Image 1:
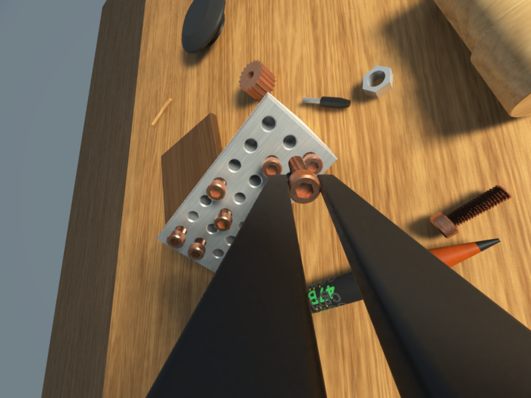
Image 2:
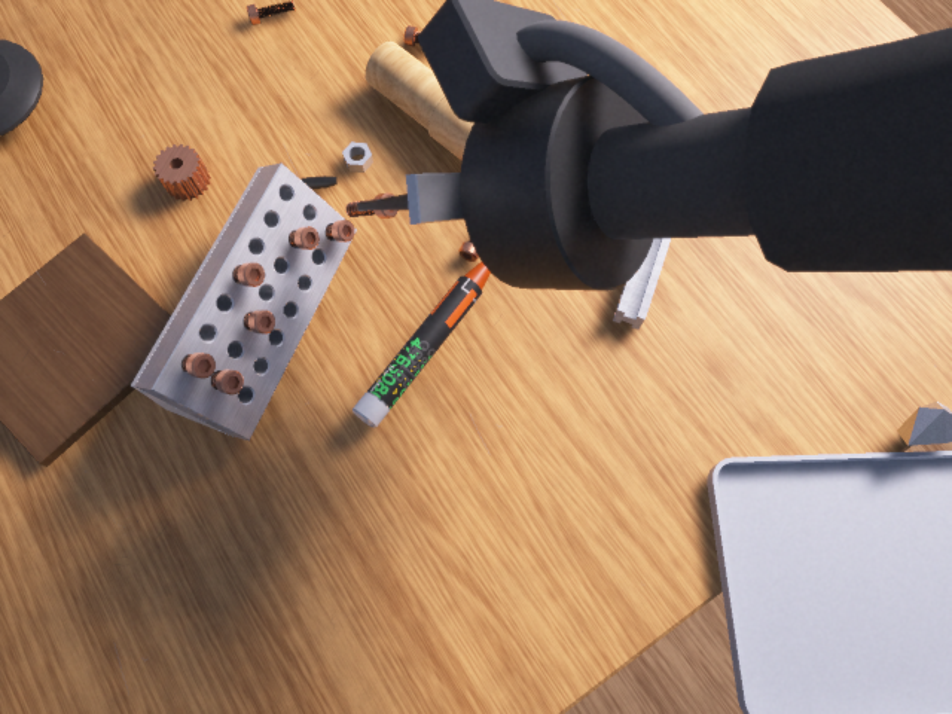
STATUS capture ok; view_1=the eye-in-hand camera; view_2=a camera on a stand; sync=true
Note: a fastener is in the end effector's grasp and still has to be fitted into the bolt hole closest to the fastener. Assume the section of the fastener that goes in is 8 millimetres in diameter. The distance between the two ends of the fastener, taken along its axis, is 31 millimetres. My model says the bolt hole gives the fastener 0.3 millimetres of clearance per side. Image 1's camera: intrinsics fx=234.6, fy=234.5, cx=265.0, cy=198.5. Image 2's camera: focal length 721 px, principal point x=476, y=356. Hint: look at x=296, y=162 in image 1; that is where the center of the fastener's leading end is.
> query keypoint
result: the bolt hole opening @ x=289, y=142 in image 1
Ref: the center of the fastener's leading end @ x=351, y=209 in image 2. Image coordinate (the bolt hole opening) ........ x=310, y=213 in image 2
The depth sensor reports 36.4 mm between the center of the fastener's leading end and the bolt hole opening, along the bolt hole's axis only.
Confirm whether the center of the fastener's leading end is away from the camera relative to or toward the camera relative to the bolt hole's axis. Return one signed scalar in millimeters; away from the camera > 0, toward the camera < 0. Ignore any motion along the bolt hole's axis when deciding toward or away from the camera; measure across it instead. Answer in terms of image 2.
0.2
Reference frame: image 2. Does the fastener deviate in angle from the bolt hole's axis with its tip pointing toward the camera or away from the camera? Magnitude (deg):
Hard to tell from this view: somewhere between 20° toward and 8° away. A closer look or another angle would help.
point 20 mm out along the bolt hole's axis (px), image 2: x=331, y=210
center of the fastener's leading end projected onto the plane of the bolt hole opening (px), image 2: x=310, y=214
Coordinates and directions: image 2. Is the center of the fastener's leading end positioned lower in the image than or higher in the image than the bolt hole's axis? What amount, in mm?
lower, 0.7 mm
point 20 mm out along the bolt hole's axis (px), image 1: x=292, y=151
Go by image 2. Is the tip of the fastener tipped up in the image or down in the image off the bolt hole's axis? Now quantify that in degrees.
Unclear from this view: probably between 8° up and 21° down. I'd look again from closer, or from another side.
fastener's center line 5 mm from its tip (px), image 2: x=357, y=209
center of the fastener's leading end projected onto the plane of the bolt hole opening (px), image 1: x=290, y=143
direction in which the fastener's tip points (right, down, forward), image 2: [-0.74, -0.07, 0.67]
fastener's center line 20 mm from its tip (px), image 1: x=301, y=178
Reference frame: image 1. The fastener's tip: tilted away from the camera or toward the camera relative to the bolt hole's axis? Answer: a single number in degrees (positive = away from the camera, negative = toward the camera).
0
